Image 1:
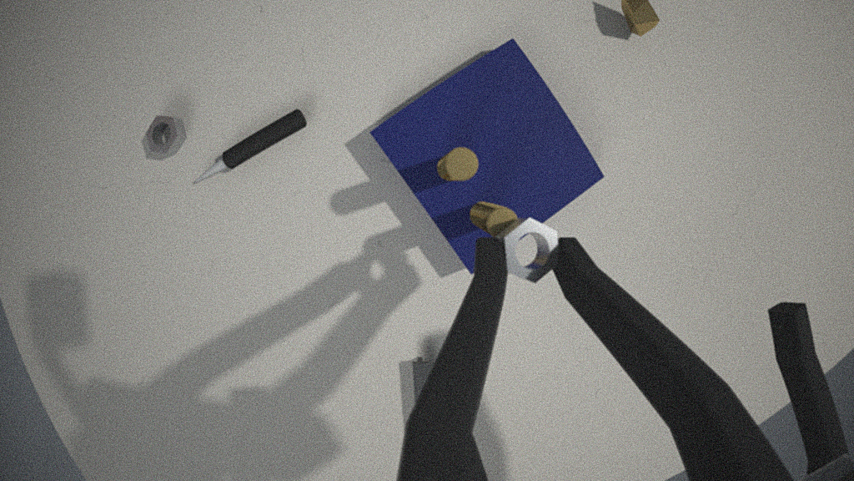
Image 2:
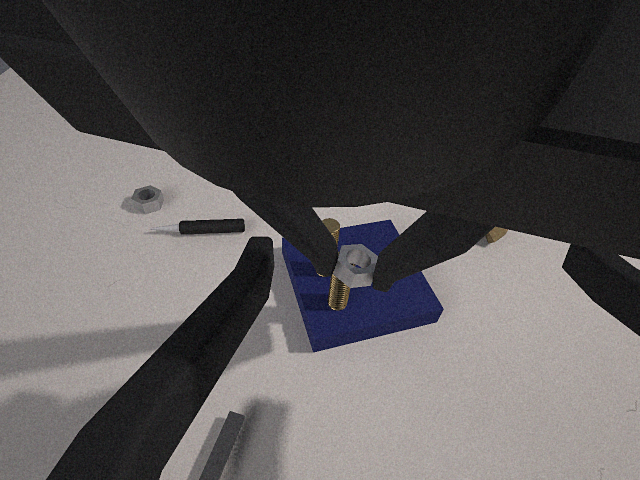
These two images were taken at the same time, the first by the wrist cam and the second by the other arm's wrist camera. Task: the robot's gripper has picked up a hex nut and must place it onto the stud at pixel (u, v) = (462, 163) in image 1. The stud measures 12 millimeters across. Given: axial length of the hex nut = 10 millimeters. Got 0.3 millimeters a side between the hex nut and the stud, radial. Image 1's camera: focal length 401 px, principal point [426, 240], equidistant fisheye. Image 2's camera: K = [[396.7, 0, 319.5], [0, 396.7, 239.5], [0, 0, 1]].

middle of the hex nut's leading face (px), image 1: [521, 249]
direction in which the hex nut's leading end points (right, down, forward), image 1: [-0.15, -0.03, 0.99]
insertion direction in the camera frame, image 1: [-0.05, -0.14, 0.99]
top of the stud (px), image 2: [330, 224]
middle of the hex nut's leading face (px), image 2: [353, 272]
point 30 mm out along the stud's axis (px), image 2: [335, 182]
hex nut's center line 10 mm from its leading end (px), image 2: [358, 258]
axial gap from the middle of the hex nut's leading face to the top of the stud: 1.7 mm
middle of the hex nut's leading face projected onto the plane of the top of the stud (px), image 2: [352, 274]
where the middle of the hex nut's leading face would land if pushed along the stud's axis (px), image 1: [520, 248]
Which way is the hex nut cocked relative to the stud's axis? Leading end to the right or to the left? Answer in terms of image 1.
left
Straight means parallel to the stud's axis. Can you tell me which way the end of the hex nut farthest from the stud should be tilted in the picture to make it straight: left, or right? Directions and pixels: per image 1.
Left
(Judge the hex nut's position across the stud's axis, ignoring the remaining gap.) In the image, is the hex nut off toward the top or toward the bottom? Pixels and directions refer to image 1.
Bottom
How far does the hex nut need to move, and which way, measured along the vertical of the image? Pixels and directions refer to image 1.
29.9 mm toward the top
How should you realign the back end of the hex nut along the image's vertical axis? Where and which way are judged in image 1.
Tilt it down
